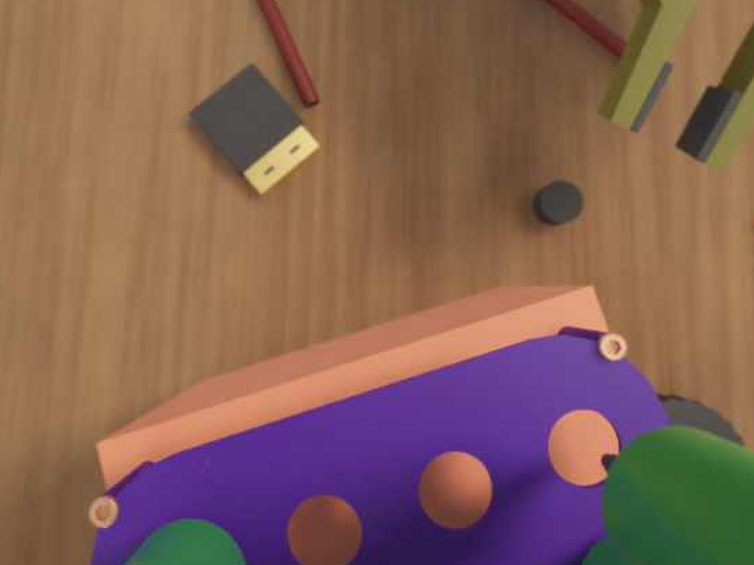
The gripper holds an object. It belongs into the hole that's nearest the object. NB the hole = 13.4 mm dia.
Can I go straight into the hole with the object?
Yes. It's lined up and straight, so guide it straight in.
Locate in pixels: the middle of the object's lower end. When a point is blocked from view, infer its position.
(607, 461)
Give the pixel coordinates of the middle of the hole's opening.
(585, 448)
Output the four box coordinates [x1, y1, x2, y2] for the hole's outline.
[548, 409, 622, 487]
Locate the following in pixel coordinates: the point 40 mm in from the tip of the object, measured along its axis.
(733, 545)
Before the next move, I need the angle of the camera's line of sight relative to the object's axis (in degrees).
22 deg
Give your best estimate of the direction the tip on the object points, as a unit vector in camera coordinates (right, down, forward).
[0.00, 0.18, 0.98]
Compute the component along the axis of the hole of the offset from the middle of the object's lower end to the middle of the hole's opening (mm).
11.2 mm
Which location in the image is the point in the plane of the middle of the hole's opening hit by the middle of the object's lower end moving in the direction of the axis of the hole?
(586, 446)
